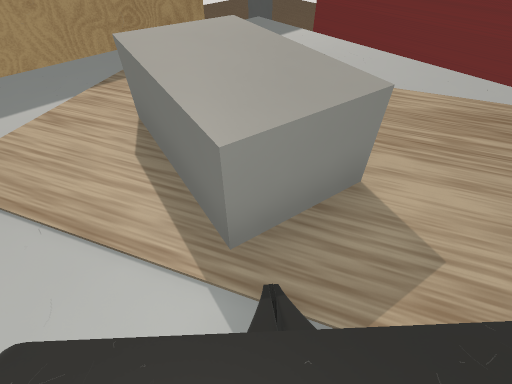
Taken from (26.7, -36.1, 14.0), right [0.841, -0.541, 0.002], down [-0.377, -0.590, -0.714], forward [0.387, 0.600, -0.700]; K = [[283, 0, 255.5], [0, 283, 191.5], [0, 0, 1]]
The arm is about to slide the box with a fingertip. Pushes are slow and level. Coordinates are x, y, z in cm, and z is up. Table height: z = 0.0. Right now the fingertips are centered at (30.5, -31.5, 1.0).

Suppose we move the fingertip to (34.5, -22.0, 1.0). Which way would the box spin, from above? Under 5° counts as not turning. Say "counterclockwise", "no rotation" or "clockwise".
no rotation

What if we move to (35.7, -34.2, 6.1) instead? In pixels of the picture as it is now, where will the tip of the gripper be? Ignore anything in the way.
(438, 223)
